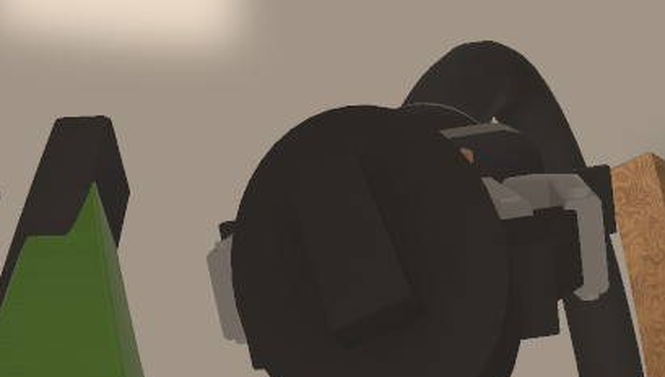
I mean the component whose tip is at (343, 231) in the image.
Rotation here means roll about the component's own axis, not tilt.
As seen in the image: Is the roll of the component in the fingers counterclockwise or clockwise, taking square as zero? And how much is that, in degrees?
counterclockwise, 15°
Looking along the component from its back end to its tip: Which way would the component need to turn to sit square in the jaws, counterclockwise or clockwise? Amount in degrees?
counterclockwise, 15°
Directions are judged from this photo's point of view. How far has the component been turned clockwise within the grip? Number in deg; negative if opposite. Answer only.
-15
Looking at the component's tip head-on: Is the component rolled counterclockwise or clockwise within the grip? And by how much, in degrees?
counterclockwise, 15°
